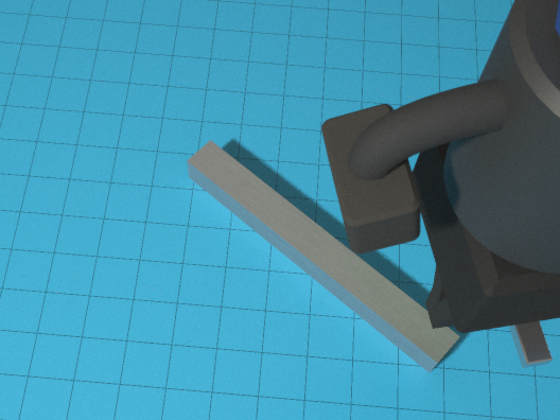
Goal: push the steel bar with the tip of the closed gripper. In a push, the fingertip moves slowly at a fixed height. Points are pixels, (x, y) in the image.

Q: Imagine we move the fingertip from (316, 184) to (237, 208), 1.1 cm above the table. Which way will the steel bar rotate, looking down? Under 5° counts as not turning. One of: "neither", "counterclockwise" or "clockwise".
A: counterclockwise
